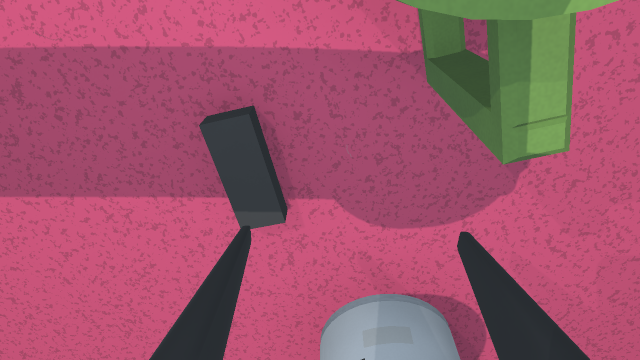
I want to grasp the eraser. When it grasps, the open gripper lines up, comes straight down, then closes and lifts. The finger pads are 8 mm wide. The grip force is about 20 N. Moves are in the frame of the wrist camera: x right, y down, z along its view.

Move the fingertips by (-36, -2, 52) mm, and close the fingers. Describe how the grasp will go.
It's held firmly, and lifts cleanly.

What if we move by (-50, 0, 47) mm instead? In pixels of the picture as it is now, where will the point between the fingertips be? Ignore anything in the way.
(230, 220)
